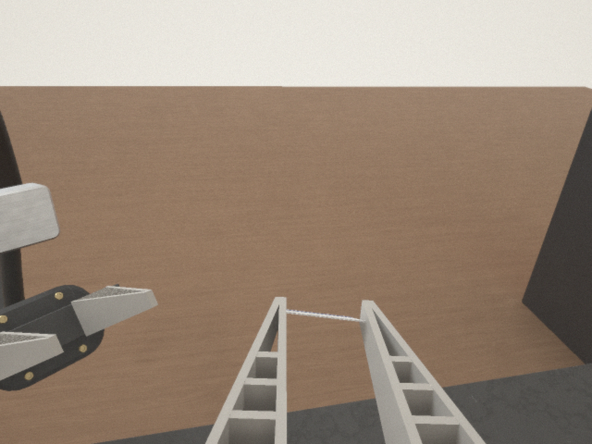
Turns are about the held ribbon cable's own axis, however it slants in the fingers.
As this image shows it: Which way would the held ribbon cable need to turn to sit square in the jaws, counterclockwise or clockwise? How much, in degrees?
counterclockwise, 4°

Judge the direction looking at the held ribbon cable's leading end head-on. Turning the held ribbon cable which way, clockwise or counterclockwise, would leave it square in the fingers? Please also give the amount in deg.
clockwise, 4°
